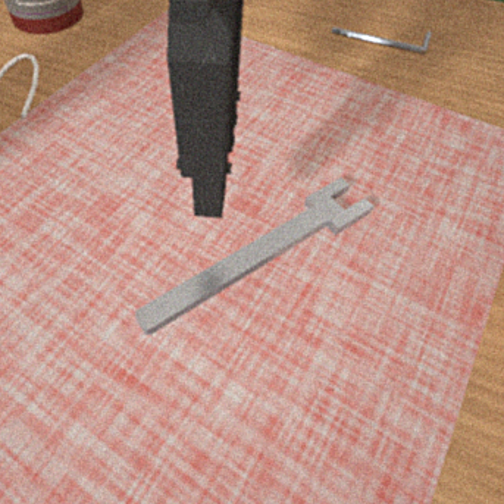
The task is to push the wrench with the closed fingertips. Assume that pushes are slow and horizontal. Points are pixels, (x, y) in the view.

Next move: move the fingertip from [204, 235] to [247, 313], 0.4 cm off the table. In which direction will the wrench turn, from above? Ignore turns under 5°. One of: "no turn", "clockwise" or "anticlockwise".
anticlockwise
